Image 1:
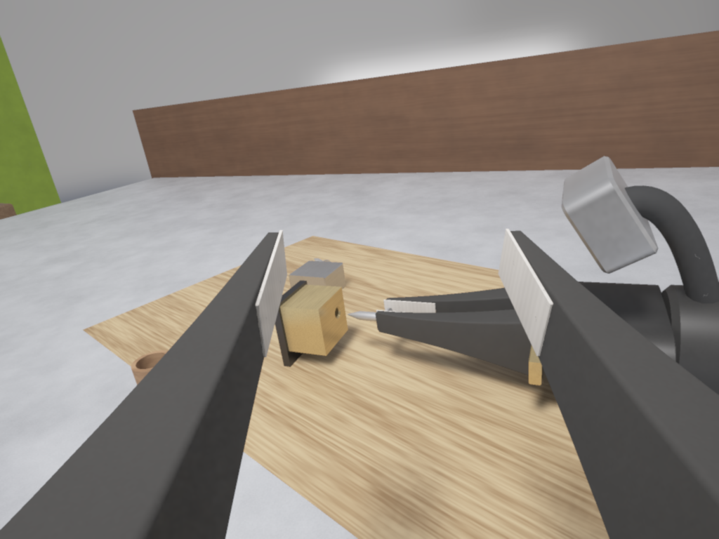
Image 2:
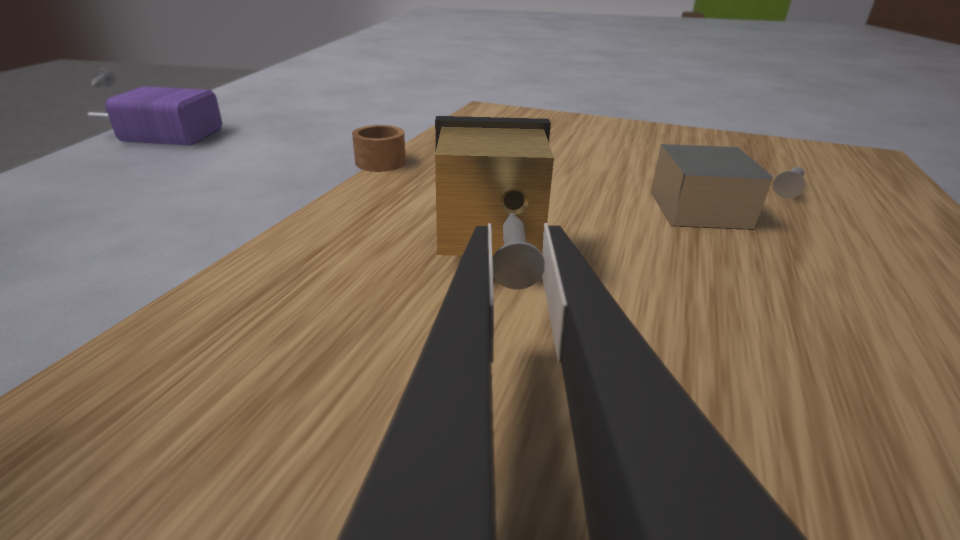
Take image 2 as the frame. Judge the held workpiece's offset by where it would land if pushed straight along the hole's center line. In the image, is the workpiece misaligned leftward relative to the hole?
Yes
